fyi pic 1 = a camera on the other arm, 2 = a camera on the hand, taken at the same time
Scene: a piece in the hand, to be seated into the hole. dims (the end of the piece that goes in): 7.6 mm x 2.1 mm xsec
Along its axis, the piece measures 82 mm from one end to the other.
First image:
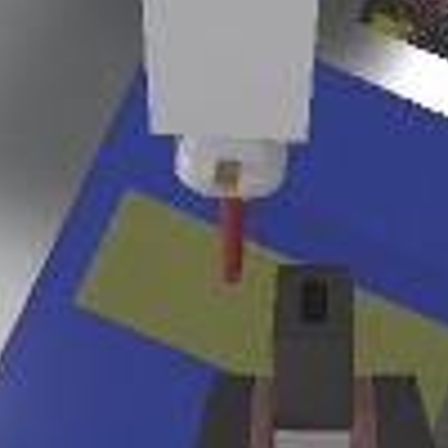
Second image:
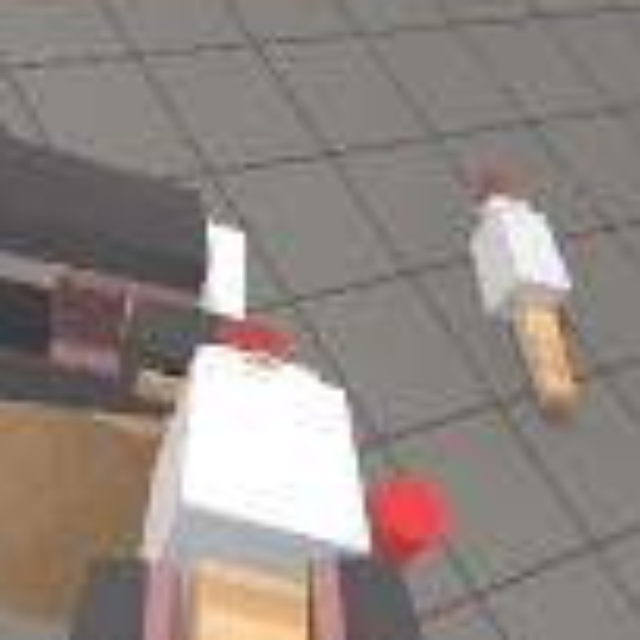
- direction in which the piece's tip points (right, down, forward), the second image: [0.03, -0.45, 0.89]

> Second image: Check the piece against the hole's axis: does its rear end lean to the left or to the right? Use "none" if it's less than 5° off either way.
none
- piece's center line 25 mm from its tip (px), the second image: (247, 452)

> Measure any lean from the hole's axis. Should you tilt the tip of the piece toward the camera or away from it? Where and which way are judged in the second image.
away

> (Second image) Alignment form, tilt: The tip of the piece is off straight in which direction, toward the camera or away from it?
The tip is off straight by 3° toward the camera.
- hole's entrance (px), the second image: (179, 383)
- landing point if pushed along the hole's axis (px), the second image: (248, 328)
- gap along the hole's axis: 0.4 mm
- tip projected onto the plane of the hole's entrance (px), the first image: (233, 271)
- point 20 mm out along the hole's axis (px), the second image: (173, 475)
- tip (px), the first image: (233, 268)

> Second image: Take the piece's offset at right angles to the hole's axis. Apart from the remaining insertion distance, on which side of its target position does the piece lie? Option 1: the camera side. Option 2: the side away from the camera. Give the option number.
1

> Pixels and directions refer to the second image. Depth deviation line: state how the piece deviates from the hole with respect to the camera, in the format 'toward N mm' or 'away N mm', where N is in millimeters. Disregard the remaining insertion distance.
toward 7.6 mm
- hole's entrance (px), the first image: (313, 301)
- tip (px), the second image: (248, 329)
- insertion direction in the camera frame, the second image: [0.02, -0.41, 0.91]
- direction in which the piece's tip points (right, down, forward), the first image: [-0.05, 0.89, 0.45]
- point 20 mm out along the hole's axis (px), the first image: (313, 139)

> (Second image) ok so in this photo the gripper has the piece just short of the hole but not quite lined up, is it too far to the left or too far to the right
too far to the right

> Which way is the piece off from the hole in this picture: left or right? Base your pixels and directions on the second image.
right
